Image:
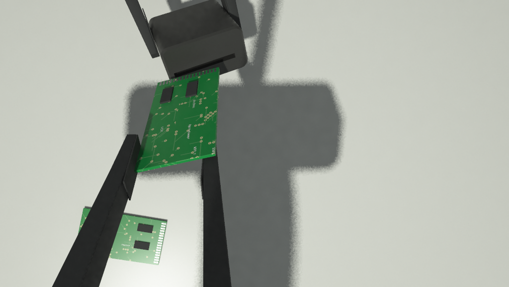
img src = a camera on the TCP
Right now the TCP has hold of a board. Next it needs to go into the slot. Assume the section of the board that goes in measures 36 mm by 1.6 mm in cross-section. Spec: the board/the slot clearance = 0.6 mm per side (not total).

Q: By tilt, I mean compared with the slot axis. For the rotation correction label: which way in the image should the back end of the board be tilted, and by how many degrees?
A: Right, 18°
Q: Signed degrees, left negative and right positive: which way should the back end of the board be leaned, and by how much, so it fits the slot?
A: +18°
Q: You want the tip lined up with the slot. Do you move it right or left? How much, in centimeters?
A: right, 1.1 cm
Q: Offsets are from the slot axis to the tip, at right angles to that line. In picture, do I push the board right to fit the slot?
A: Yes
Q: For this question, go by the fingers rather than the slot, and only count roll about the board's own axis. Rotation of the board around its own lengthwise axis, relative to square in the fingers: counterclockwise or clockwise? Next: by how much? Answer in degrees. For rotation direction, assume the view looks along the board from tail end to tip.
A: counterclockwise, 17 degrees
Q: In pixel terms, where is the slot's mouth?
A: (205, 65)
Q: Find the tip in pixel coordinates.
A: (188, 75)
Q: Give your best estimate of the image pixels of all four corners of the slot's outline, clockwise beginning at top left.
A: (173, 73), (234, 52), (235, 57), (175, 77)
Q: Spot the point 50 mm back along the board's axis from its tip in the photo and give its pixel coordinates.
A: (178, 136)
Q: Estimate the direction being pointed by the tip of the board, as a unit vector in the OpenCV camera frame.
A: [-0.05, -0.69, 0.72]
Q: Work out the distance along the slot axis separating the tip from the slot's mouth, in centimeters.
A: 0.8 cm
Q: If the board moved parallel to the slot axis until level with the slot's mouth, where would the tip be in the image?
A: (185, 69)
